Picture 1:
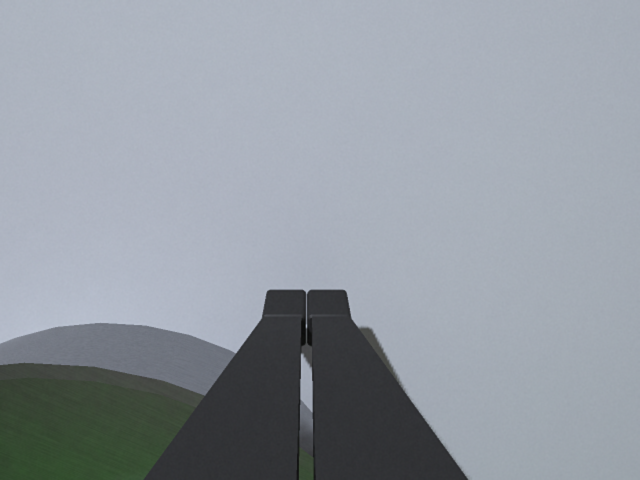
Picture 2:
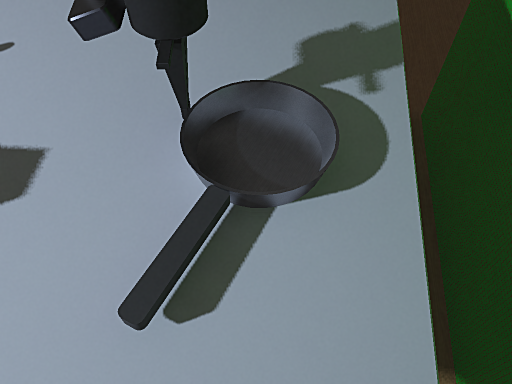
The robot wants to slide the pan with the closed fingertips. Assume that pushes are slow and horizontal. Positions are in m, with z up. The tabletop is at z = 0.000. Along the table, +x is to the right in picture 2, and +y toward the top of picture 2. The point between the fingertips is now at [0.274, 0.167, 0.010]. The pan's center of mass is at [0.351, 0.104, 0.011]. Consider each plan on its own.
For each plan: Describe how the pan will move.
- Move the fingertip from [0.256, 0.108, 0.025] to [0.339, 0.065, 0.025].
It slides, and turns counterclockwise by about 25° (seen from above).
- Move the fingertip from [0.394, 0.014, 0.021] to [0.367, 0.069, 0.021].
It slides along with almost no turn.
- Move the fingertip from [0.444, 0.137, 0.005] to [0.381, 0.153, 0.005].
It slides, and turns counterclockwise by about 20° (seen from above).
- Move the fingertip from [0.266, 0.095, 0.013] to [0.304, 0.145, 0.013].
It slides, and turns clockwise by about 30° (seen from above).
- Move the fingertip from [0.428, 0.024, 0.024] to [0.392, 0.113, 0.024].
It slides, and turns counterclockwise by about 30° (seen from above).
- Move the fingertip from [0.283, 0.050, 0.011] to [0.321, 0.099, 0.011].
It slides, and turns clockwise by about 15° (seen from above).
